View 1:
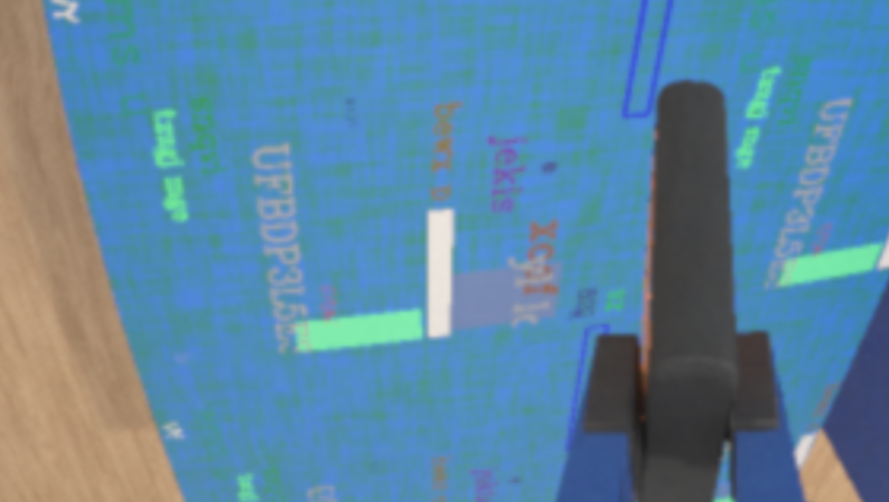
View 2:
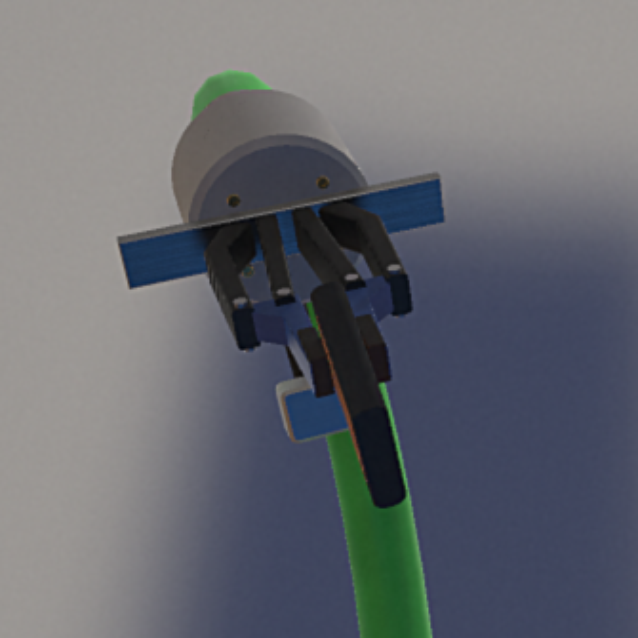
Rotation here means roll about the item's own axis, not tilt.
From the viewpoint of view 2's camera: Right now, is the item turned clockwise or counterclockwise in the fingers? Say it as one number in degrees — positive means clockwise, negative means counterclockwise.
-5.7
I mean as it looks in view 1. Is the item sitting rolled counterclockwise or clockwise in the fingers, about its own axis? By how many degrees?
5.7° clockwise
